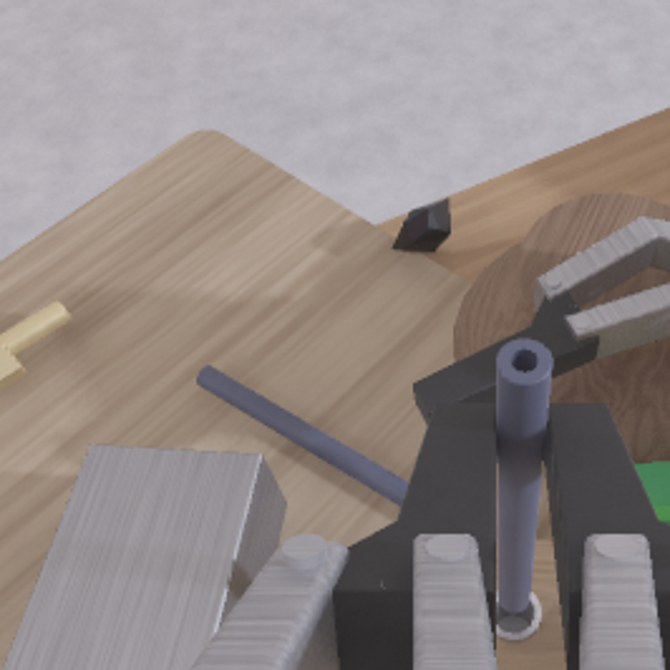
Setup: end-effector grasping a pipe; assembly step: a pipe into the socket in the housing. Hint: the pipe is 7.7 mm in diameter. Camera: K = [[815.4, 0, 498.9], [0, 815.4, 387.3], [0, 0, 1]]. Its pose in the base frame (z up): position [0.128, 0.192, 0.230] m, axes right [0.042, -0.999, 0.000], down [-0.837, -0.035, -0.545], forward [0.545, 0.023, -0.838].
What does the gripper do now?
It's lined up and straight, so slide it straight in.
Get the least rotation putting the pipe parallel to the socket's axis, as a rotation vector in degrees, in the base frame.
[0, 0, 0]
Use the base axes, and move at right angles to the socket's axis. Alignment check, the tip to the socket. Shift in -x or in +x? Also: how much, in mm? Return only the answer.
0 mm
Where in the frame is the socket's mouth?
(513, 611)
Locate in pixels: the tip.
(514, 596)
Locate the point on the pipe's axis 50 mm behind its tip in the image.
(517, 508)
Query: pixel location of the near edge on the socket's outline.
(512, 632)
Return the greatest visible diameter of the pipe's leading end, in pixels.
33 px
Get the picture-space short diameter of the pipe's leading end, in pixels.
32 px
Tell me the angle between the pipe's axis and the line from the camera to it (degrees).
18°
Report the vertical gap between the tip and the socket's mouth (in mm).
11 mm
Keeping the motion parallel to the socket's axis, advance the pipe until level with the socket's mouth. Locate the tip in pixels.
(513, 611)
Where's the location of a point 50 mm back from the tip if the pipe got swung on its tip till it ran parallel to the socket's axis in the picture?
(518, 507)
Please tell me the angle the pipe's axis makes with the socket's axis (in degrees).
0°
